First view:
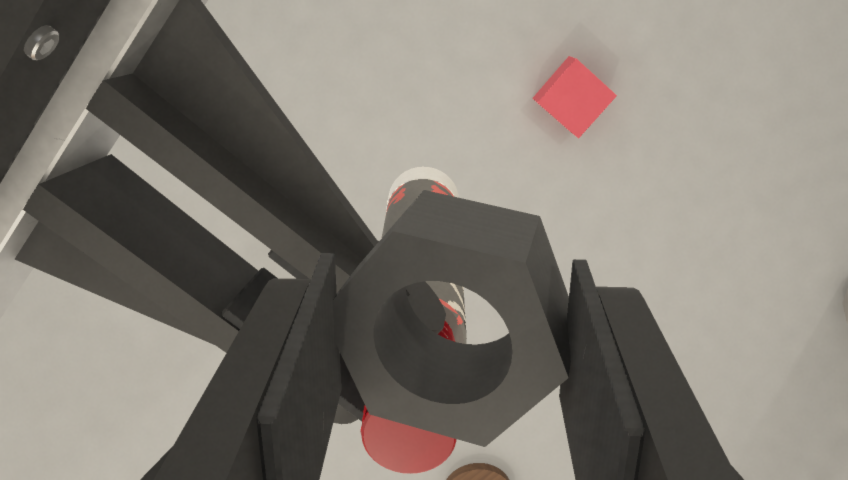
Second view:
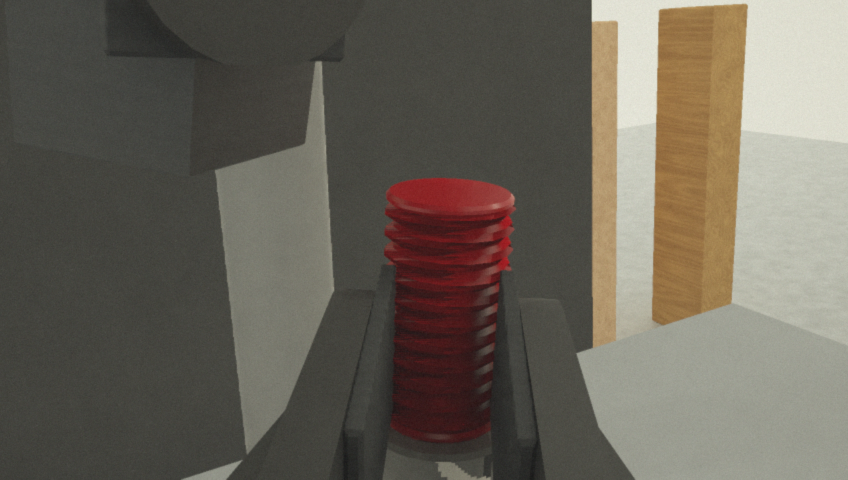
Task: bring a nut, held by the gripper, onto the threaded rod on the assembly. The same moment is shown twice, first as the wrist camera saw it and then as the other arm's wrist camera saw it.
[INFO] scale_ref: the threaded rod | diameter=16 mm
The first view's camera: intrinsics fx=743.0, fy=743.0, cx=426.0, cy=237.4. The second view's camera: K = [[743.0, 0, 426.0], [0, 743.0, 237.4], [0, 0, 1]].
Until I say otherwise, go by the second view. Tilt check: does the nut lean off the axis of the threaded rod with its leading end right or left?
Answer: Left

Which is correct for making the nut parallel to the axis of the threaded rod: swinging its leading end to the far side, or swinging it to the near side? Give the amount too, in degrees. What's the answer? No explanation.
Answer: Near side, 11°

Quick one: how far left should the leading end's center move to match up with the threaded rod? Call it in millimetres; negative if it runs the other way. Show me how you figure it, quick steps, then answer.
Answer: Leading end at (158, 116), threaded rod at (450, 191)
Gap along the axis ≈ 9.4 mm
Pushed straight on, it lands at (165, 207)
Its miss has a component of 284.0 px left
Scale that way ≈ 9.06 px/mm
Offset = 284.0 / 9.06 = 31.3 mm
=> -31.3

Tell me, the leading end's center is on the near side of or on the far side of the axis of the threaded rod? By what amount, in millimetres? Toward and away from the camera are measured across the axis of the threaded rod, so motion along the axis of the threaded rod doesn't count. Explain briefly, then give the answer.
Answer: The second view: leading end at (158, 116), threaded rod at (450, 191)
The first view: leading end at (465, 290), threaded rod at (408, 437)
Let g be the gap along the axis, d the offset away from the second view's camera, and s the offset to the right in the second view
s ≈ -31.3 mm
In the second view it looks 6.2 mm out along the axis: 0.97 g + 0.23 d + 0.04 s = 6.2
In the first view it looks 6.2 mm across the axis (right is positive): 0.91 d - 0.42 s = 6.2
Solving: g = 9.5 mm, d = -7.6 mm
=> Near side, 7.6 mm
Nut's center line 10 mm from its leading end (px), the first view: (448, 328)
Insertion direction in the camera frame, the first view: [0.02, -0.39, 0.92]
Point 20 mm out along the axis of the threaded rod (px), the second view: (458, 16)
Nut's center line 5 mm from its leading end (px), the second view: (160, 67)
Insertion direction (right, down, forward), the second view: [-0.04, 0.96, 0.29]
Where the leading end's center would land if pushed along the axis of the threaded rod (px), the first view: (463, 260)

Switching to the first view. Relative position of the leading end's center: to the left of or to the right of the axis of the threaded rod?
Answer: Right

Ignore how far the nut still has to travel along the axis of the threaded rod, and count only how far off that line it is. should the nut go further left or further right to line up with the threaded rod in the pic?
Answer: further left
